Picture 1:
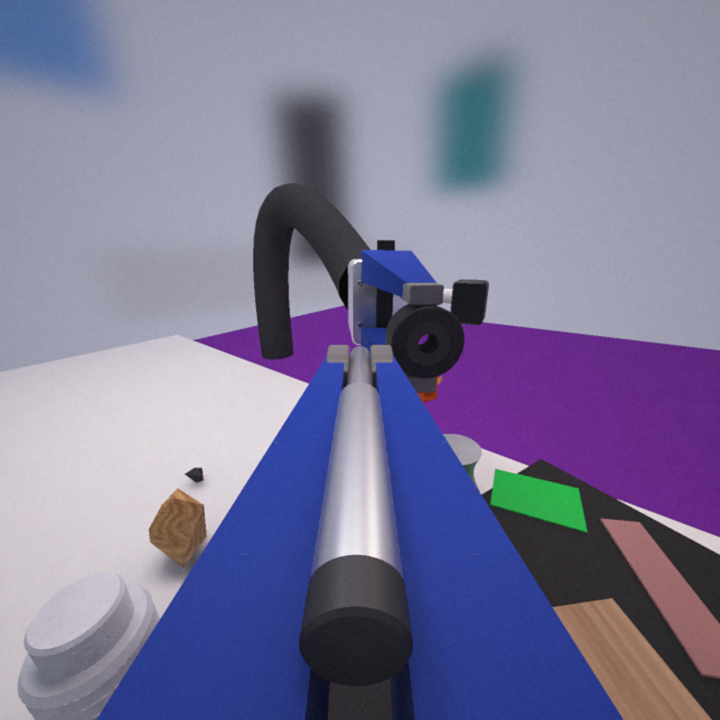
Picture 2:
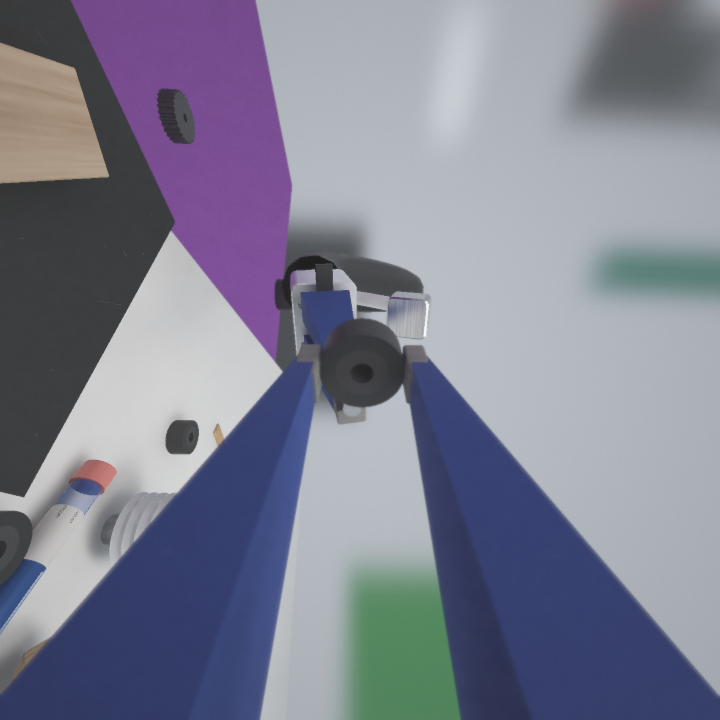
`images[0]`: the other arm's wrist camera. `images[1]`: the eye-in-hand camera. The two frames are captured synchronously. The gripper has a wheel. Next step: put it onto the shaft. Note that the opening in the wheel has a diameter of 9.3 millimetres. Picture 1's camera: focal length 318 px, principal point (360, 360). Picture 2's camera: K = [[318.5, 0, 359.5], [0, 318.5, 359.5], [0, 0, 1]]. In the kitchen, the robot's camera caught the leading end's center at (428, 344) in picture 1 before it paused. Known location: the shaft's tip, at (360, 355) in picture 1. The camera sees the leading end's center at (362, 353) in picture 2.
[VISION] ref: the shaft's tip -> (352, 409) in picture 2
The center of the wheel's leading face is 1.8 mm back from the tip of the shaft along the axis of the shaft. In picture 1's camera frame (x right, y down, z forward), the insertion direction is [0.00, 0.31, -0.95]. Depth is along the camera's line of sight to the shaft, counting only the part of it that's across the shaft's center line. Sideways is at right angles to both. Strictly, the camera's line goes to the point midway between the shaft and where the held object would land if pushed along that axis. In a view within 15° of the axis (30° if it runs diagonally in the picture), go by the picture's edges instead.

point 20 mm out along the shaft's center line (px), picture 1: (360, 343)
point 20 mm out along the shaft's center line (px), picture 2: (350, 435)
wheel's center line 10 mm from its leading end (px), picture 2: (362, 364)
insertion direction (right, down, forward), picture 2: [0.00, -0.43, 0.90]
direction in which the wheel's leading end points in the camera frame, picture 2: [0.01, -0.50, 0.86]
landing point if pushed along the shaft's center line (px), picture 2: (362, 351)
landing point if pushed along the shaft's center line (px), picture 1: (429, 345)
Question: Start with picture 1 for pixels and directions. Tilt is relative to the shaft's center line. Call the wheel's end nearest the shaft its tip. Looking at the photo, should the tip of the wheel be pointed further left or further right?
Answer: It should be pointed further left.
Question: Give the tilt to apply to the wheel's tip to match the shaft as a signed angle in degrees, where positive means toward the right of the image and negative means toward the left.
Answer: -5°
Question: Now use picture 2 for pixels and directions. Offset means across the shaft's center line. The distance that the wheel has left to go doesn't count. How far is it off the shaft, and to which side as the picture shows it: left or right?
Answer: 4 mm to the right
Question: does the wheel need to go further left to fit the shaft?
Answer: yes
